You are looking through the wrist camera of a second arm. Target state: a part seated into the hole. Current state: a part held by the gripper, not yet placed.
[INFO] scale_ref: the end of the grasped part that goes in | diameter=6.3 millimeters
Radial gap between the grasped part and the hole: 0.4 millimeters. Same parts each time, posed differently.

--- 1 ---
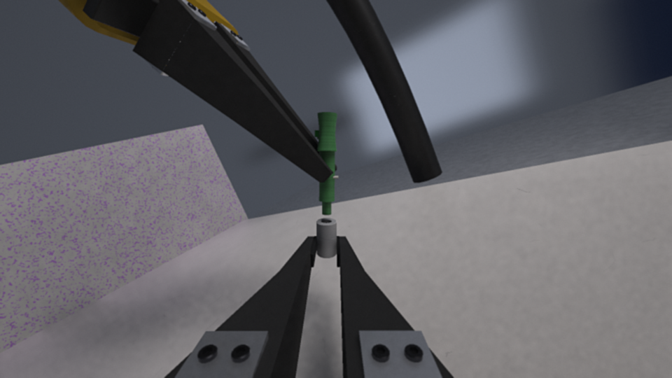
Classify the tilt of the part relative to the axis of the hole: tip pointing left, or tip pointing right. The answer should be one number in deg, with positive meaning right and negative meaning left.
-1
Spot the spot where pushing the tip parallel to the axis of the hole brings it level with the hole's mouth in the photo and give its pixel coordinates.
(326, 221)
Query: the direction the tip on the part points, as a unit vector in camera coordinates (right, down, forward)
[-0.01, 0.99, 0.11]
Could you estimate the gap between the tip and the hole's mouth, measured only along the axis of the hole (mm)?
5 mm

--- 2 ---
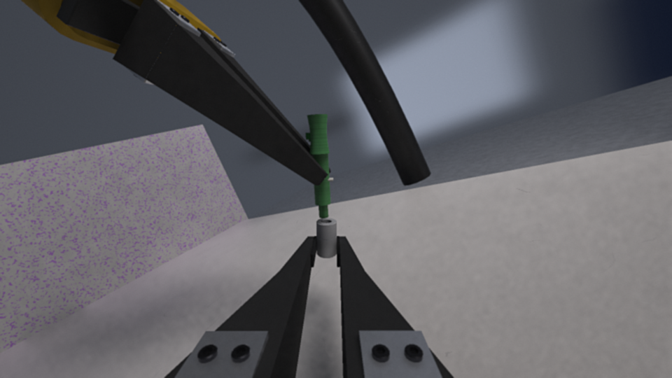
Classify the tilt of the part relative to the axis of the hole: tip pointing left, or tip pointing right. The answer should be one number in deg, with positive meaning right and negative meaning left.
3
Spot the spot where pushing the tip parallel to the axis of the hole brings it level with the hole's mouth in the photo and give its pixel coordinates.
(323, 222)
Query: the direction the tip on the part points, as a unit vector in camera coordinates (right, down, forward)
[0.05, 0.98, 0.19]
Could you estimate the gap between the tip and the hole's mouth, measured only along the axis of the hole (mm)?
4 mm

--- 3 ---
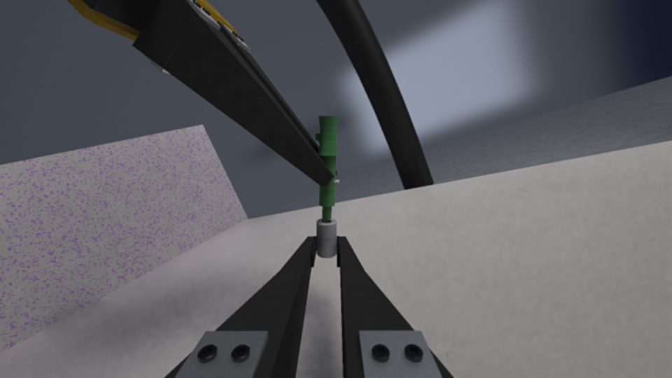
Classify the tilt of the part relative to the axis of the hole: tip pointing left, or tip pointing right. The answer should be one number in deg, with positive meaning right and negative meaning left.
-2
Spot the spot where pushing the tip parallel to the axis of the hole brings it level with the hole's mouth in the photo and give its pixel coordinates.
(326, 221)
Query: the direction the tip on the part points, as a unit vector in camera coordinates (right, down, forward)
[-0.03, 0.98, 0.18]
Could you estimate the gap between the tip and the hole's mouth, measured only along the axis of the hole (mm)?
3 mm

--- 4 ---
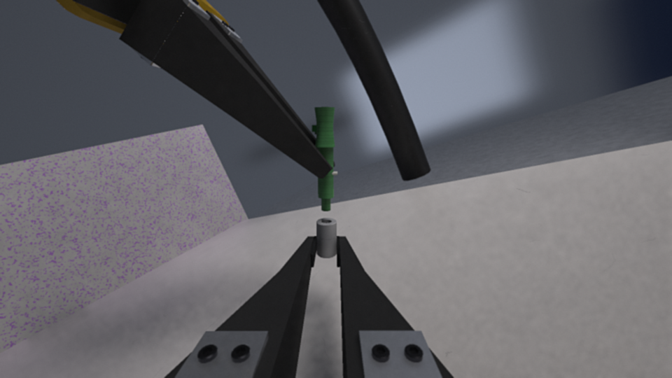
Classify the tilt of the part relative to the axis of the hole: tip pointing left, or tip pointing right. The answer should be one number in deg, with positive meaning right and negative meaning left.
0
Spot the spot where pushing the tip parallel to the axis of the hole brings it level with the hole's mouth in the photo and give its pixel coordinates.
(326, 221)
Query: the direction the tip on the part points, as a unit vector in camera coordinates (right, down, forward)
[0.00, 0.98, 0.22]
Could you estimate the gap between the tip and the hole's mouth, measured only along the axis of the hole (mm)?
8 mm

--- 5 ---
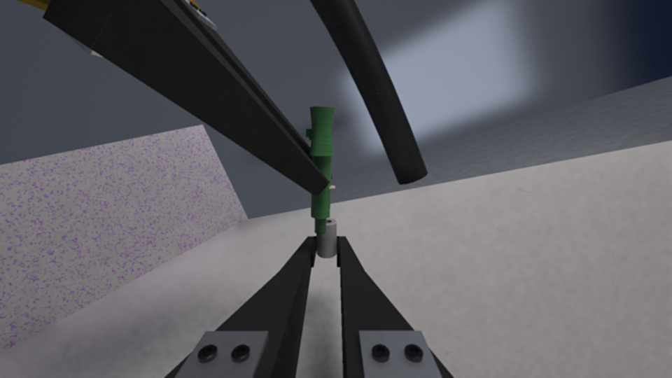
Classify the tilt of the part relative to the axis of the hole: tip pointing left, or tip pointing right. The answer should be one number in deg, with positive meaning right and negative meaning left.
-2
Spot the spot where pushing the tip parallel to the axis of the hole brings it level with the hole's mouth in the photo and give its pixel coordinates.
(320, 241)
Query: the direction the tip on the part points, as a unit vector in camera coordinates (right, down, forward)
[-0.03, 0.98, 0.17]
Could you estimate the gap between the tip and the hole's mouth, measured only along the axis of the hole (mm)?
5 mm

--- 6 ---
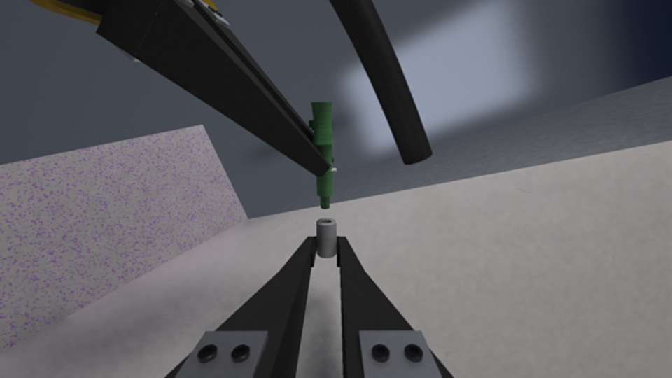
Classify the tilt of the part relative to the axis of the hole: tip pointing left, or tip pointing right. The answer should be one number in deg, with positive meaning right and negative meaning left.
1
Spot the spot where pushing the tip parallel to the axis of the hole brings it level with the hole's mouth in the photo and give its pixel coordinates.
(325, 222)
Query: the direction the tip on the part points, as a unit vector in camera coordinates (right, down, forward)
[0.02, 0.95, 0.30]
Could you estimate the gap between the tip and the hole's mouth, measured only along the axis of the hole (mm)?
11 mm
